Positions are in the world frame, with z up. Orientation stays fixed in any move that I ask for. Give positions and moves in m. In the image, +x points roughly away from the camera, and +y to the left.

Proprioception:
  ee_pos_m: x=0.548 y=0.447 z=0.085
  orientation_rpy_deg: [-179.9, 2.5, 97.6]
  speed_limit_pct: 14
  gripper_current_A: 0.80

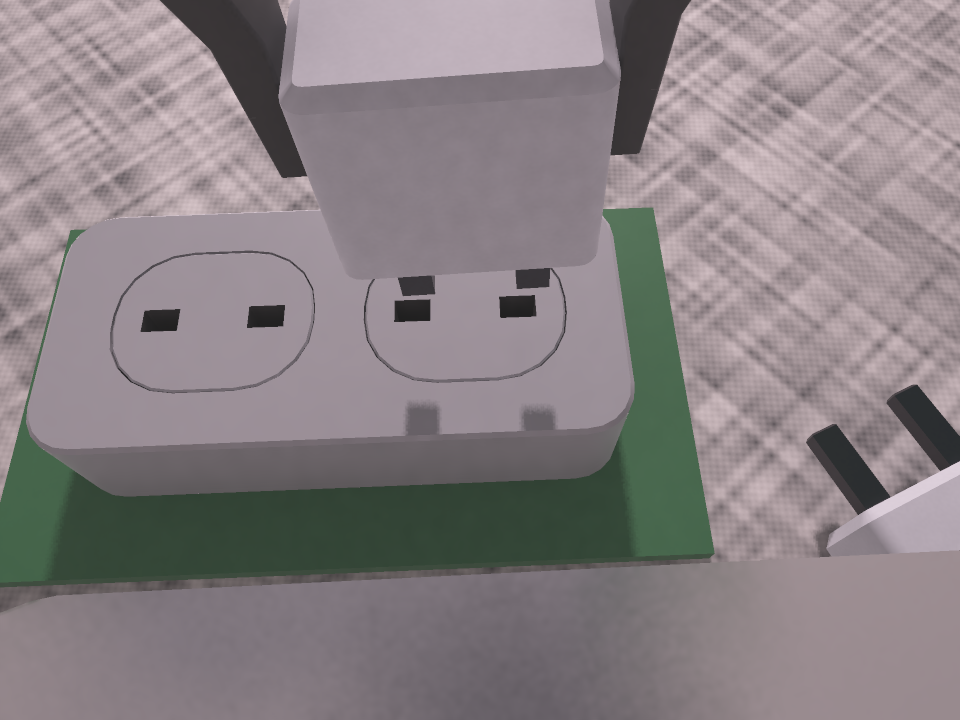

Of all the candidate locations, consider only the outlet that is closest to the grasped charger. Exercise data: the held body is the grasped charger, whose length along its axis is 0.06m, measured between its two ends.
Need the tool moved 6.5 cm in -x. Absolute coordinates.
x=0.483 y=0.447 z=0.085

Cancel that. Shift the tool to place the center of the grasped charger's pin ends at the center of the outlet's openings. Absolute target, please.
x=0.549 y=0.450 z=0.073
